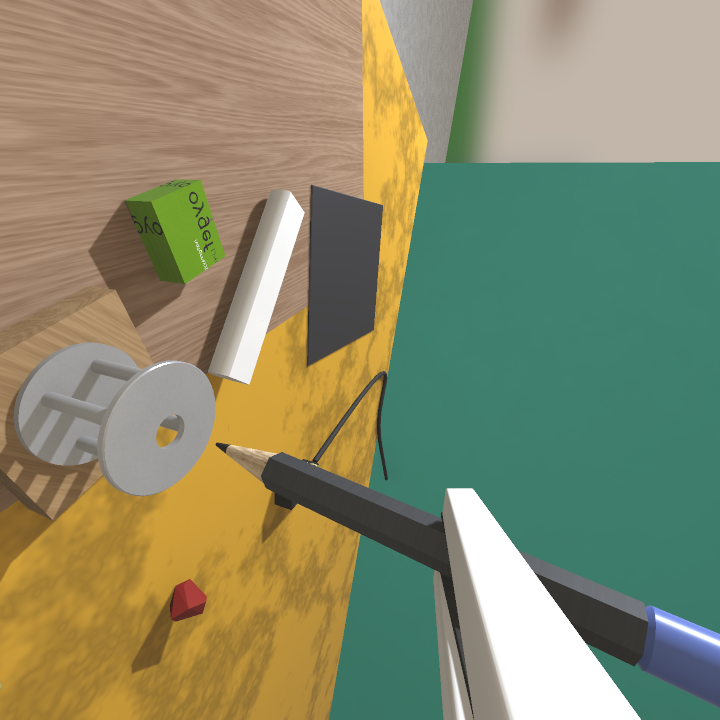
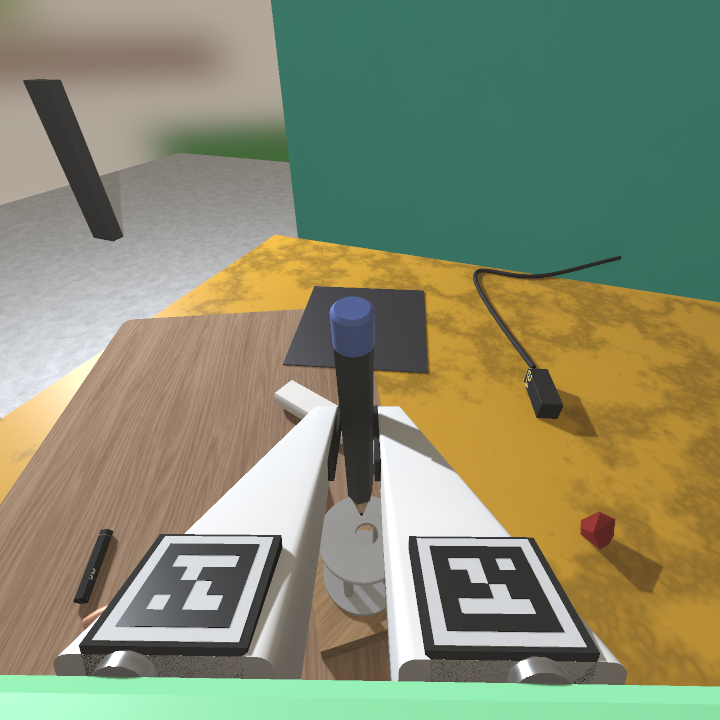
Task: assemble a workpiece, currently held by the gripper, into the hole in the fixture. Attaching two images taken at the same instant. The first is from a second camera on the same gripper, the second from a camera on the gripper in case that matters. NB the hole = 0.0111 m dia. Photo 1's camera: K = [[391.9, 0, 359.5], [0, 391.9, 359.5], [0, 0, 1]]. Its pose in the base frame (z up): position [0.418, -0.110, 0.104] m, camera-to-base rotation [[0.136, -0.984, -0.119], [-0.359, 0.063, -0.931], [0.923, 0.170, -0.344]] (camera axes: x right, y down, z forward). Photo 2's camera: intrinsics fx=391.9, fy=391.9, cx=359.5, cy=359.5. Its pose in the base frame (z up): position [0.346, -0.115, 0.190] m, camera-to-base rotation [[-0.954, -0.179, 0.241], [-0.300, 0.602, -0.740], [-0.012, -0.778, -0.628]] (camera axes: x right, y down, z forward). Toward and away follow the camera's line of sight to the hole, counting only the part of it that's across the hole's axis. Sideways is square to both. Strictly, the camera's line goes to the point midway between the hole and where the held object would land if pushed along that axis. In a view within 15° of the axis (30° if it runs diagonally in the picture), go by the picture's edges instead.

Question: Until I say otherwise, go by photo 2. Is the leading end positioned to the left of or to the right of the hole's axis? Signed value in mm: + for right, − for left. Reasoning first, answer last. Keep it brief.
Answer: Leading end at (361, 514), hole at (366, 533)
Gap along the axis ≈ 20.0 mm
Pushed straight in, it lands at (361, 537)
Its miss has a component of 4.7 px left
Scale that way ≈ 2.12 px/mm
Offset = 4.7 / 2.12 = 2.2 mm
=> -2.2
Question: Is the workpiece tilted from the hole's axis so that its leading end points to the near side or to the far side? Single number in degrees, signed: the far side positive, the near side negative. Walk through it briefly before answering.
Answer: If it were straight, the workpiece would be seen about 30° from end-on
It's seen about 21° from end-on
Its tail end leans 30 - 21 = 9° to the near side, so its leading end points to the far side
=> 9
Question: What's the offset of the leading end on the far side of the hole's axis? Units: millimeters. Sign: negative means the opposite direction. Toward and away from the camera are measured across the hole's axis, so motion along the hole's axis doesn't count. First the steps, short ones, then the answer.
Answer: Photo 2: leading end at (361, 514), hole at (366, 533)
Photo 1: leading end at (216, 444), hole at (170, 431)
Let g be the gap along the axis, d the offset away from photo 2's camera, and s the offset to the right in photo 2
s ≈ -2.2 mm
In photo 2 it looks 7.7 mm out along the axis: 0.46 g + 0.89 d + 0.01 s = 7.7
In photo 1 it looks 13.0 mm out along the axis: 0.74 g + 0.49 d + 0.46 s = 13.0
Solving: g = 20.1 mm, d = -1.7 mm
=> -1.7
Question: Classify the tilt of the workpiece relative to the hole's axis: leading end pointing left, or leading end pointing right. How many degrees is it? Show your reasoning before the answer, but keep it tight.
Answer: Leading end at (361, 514)
50 mm back along its center line: (358, 457)
If it were straight, that would be at (360, 440)
The difference has a component of 1.2 px left
At about 2.85 px/mm, that's 1.2 / 2.85 = 0.4 mm
Its tail end leans asin(0.4 / 50) = 0° that way
=> 0°
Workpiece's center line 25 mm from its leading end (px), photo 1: (281, 473)
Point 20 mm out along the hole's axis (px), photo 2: (366, 511)
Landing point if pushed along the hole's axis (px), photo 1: (165, 428)
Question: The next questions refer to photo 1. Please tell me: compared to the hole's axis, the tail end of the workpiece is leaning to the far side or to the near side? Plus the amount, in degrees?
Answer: Near side, 6°
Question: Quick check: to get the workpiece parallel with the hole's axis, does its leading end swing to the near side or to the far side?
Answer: Near side
